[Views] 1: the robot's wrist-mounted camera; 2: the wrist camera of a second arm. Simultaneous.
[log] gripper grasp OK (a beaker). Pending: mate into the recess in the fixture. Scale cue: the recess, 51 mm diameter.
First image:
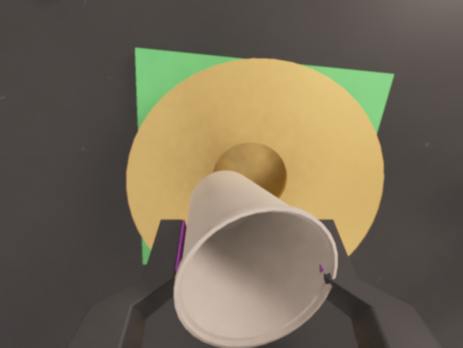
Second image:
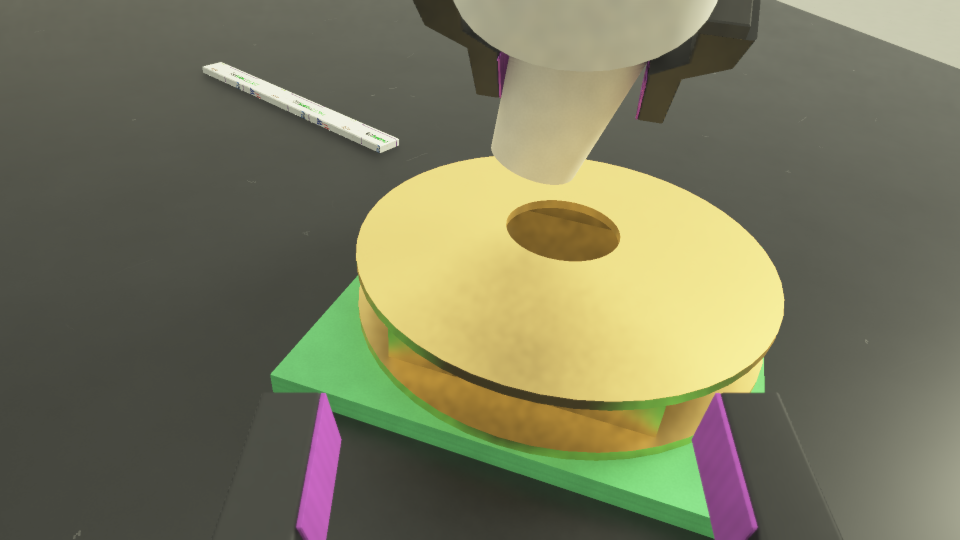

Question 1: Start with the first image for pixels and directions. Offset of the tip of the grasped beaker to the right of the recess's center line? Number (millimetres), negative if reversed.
-17.0

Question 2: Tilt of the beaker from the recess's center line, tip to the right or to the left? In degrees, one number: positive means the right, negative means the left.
-13.4

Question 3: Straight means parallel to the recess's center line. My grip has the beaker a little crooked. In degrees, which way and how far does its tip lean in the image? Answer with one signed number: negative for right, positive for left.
13.4°

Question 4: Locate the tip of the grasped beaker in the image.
[223, 202]

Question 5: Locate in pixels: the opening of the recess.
[249, 179]

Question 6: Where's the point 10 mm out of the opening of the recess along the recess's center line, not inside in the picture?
[250, 184]

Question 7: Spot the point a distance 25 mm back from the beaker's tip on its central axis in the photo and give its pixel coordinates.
[234, 225]

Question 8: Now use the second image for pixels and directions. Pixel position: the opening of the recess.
[563, 228]

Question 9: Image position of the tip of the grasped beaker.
[533, 159]

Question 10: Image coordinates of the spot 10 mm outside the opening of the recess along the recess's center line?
[566, 209]

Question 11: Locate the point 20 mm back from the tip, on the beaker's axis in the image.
[550, 117]

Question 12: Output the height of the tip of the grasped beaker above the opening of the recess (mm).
31.5 mm

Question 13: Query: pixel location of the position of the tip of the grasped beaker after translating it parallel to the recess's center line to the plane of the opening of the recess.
[525, 223]

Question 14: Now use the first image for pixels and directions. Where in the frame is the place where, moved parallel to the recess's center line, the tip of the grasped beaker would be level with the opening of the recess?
[224, 181]
